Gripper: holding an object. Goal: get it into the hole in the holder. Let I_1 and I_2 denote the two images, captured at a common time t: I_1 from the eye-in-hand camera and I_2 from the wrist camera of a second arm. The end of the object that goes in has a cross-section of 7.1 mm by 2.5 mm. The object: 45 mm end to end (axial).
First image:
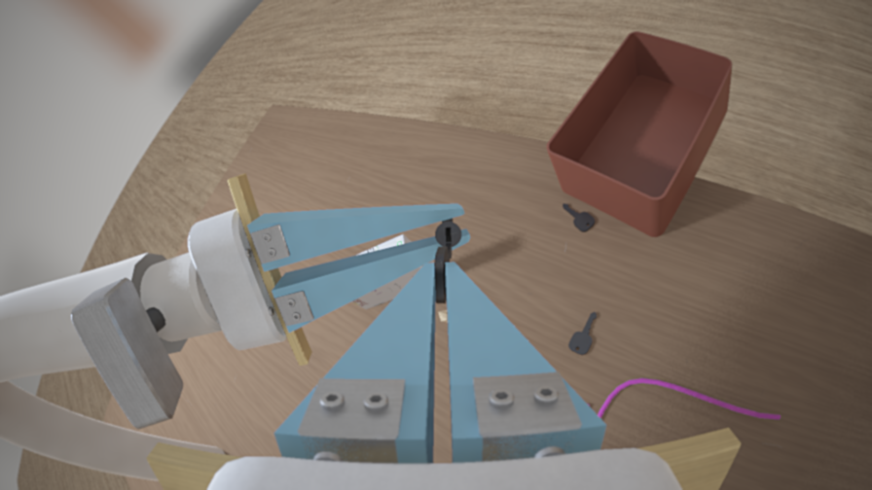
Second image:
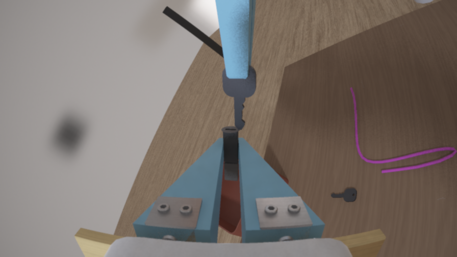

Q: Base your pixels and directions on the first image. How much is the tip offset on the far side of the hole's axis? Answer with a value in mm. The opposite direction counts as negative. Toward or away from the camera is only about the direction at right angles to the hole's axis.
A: 6.7
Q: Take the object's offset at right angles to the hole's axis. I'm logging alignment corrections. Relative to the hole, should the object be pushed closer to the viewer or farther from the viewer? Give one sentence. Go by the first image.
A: It should be pushed closer to the viewer.
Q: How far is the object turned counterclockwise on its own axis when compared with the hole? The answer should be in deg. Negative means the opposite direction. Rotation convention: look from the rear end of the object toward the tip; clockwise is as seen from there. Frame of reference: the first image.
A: -2
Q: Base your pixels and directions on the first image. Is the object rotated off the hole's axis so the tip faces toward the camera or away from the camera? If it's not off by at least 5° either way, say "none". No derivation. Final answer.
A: none
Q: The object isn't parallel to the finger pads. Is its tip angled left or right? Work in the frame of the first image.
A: Right
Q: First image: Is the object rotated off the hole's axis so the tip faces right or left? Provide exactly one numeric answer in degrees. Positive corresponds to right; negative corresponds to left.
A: 7
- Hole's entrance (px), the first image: (448, 234)
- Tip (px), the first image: (449, 248)
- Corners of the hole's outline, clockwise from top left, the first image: (444, 227), (450, 226), (451, 241), (445, 242)
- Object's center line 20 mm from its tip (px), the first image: (445, 262)
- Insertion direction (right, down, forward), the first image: [0.01, -0.29, 0.96]
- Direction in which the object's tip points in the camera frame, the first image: [0.12, -0.31, 0.94]
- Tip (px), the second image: (240, 129)
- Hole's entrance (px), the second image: (230, 129)
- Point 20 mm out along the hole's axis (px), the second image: (229, 101)
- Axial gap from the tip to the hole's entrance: 0.6 mm
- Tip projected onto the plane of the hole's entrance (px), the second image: (240, 129)
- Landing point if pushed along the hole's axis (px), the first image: (449, 247)
